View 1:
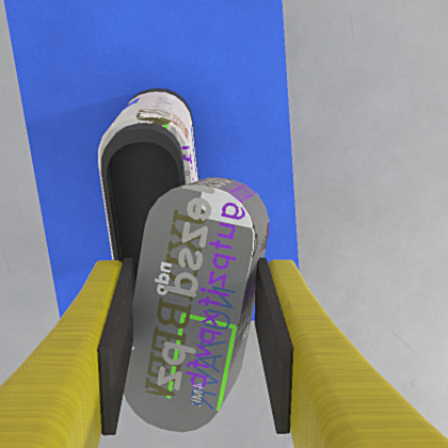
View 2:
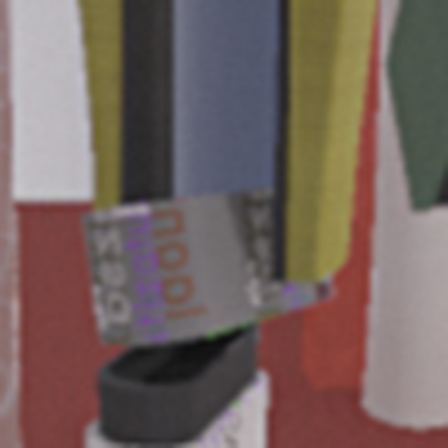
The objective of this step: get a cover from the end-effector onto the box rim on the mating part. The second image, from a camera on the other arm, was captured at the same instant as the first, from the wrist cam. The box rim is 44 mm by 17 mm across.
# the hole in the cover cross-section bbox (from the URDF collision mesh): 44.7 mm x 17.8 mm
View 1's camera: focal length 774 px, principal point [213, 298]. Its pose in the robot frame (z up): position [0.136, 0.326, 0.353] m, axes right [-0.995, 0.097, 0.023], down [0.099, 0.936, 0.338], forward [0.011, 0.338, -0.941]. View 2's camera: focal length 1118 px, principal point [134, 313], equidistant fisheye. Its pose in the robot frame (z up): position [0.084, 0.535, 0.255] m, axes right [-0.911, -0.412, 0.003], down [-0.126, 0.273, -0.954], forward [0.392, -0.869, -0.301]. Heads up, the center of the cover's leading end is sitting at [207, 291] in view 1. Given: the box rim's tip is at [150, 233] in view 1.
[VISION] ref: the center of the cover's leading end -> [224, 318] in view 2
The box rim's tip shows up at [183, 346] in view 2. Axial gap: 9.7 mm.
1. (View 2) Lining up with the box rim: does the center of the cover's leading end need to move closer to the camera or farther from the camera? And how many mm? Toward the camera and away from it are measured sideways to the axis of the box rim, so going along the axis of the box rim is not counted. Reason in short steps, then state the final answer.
View 2: leading end at [224, 318], box rim at [183, 346]
View 1: leading end at [207, 291], box rim at [150, 233]
Let g be the gap along the axis, d the offset away from view 2's camera, and s the offset to the right in view 2
s ≈ 6.6 mm
In view 2 it looks 4.4 mm out along the axis: 0.94 g + 0.33 d - 0.01 s = 4.4
In view 1 it looks 9.2 mm out along the axis: 0.26 g - 0.75 d - 0.61 s = 9.2
Solving: g = 9.8 mm, d = -14.3 mm
Answer: farther, 14.3 mm
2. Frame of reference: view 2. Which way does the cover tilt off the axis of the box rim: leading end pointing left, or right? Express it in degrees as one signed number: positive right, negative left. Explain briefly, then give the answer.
Leading end at [224, 318]
10 mm back along its center line: [215, 254]
If it were straight, that would be at [226, 255]
The difference has a component of 10.7 px left
At about 6.49 px/mm, that's 10.7 / 6.49 = 1.6 mm
Its back end leans asin(1.6 / 10) = 9° that way, so its leading end points right
Answer: 9
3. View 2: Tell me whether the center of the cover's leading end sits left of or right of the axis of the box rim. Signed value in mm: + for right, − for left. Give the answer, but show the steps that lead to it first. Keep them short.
Leading end at [224, 318], box rim at [183, 346]
Gap along the axis ≈ 9.7 mm
Pushed straight on, it lands at [222, 376]
Its miss has a component of 40.1 px right
Scale that way ≈ 6.08 px/mm
Offset = 40.1 / 6.08 = 6.6 mm
Answer: 6.6
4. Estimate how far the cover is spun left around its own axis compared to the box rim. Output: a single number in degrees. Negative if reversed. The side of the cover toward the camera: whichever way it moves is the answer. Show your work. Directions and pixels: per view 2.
Across its leading end, its midline runs from [174, 321] to [277, 314]
Matched to the box rim, that would run from [166, 324] to [285, 311]
So it's rolled about 15° left
Answer: 15
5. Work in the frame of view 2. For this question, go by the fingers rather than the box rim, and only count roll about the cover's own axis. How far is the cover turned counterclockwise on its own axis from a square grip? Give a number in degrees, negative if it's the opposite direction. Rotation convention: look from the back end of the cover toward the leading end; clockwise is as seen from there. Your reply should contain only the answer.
-10
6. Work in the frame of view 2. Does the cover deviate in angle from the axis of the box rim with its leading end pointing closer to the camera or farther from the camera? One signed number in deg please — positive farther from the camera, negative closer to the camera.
-12
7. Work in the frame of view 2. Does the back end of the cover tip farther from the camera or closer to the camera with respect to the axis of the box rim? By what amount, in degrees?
farther, 12°
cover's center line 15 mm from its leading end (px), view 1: [190, 308]
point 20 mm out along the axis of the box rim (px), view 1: [144, 260]
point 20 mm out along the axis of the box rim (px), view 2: [185, 231]
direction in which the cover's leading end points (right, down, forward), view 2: [0.15, 0.99, 0.08]
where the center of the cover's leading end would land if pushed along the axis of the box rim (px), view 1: [207, 276]
